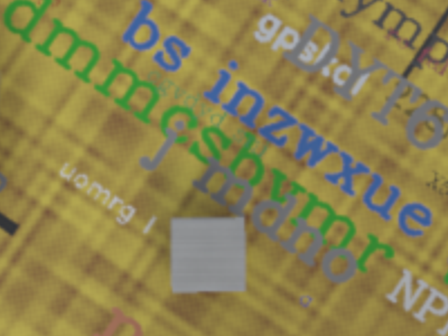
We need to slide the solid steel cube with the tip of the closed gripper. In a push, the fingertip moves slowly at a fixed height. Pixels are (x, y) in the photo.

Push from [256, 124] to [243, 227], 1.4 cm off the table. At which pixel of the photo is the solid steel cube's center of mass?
[207, 253]

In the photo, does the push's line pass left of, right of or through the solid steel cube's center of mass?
Right of it

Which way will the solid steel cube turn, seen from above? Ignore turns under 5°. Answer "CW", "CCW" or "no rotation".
CW
